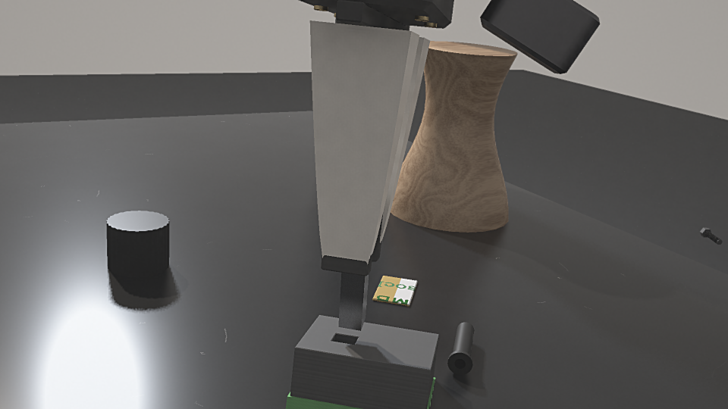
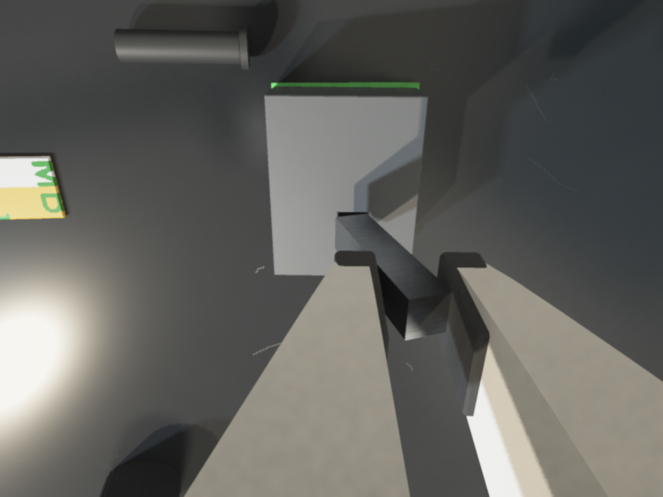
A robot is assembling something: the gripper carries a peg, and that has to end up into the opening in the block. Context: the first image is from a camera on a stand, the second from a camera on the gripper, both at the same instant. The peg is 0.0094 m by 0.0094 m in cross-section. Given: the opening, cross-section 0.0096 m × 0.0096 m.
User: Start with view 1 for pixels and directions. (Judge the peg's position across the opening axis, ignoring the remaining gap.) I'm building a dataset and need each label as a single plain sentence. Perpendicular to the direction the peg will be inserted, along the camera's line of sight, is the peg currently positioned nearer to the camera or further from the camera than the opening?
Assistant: It is positioned further from the camera.
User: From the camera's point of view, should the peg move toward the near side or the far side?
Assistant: Toward the near side.
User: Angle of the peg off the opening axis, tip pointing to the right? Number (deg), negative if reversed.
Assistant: 2.1
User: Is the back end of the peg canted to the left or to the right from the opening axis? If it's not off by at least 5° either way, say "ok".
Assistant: ok
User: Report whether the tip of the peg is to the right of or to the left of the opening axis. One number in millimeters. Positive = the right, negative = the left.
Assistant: 2
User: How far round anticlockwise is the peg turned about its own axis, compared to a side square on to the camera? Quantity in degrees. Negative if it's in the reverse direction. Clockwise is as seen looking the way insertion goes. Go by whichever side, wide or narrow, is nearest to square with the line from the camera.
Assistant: -9.8
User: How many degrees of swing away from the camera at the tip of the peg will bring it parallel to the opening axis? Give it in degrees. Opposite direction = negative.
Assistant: -18.5
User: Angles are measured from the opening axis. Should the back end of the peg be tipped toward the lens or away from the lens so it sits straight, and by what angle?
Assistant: Away from the lens, 18.5°
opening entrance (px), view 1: (345, 338)
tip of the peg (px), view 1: (352, 322)
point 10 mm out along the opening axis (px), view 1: (347, 315)
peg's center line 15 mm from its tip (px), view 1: (354, 292)
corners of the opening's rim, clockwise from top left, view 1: (336, 333), (358, 336), (354, 344), (331, 340)
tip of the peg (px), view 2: (351, 231)
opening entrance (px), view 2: (354, 227)
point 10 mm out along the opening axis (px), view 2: (355, 241)
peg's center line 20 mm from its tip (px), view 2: (379, 262)
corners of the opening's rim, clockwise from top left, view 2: (338, 212), (371, 212), (369, 242), (337, 241)
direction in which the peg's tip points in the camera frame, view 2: [-0.31, -0.41, 0.86]
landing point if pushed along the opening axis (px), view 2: (350, 221)
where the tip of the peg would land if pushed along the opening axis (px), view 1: (350, 338)
